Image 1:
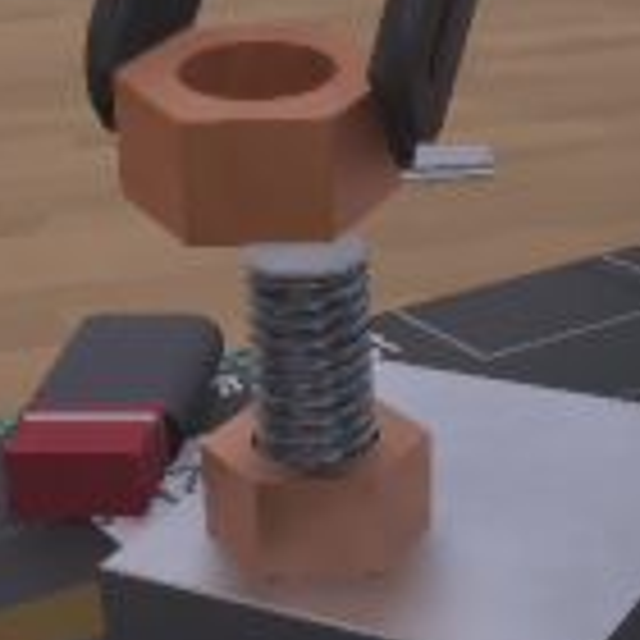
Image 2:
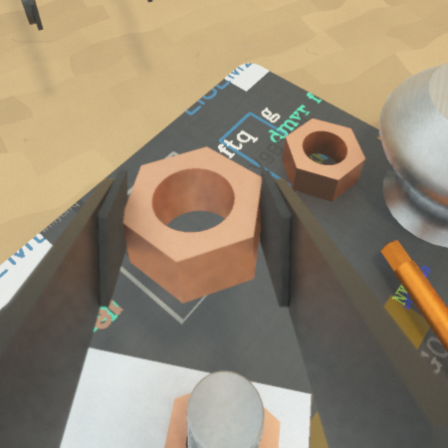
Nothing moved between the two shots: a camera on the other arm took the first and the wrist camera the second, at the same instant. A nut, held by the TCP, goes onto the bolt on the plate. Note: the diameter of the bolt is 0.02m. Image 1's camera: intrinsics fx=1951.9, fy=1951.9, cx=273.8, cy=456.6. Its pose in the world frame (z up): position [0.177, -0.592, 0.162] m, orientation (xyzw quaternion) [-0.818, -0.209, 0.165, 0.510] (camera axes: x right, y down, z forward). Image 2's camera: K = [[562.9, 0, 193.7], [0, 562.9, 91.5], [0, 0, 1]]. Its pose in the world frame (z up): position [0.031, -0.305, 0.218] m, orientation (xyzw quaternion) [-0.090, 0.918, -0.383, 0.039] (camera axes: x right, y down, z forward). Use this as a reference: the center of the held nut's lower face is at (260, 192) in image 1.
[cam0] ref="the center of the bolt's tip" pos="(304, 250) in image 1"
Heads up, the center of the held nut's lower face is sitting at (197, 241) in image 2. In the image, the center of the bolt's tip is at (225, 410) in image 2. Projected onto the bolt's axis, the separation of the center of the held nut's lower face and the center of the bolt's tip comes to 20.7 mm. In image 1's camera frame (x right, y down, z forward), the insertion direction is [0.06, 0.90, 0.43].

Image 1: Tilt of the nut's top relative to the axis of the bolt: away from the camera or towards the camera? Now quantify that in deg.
towards, 7°

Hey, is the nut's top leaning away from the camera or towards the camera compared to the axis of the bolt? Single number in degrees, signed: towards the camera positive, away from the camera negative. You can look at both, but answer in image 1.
+7

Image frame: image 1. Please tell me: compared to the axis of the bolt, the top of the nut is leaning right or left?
right

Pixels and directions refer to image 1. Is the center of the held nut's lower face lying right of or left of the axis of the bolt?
left

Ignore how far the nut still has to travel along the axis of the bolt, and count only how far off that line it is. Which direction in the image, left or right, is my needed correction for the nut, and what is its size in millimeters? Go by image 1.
Right, 6 mm

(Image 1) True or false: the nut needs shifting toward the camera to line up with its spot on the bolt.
False

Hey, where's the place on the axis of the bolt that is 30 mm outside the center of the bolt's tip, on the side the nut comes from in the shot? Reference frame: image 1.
(294, 55)

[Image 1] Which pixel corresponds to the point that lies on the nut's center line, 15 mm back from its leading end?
(257, 84)

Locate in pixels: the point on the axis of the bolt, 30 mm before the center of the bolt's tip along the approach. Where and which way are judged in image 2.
(231, 366)

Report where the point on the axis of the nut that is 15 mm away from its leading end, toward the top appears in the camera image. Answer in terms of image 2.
(193, 203)

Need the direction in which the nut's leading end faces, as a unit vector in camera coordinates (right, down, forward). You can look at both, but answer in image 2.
[0.07, 0.78, 0.62]

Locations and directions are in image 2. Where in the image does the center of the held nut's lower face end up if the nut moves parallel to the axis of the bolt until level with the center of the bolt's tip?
(197, 278)

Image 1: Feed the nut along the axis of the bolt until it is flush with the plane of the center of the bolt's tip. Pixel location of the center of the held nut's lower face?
(270, 337)
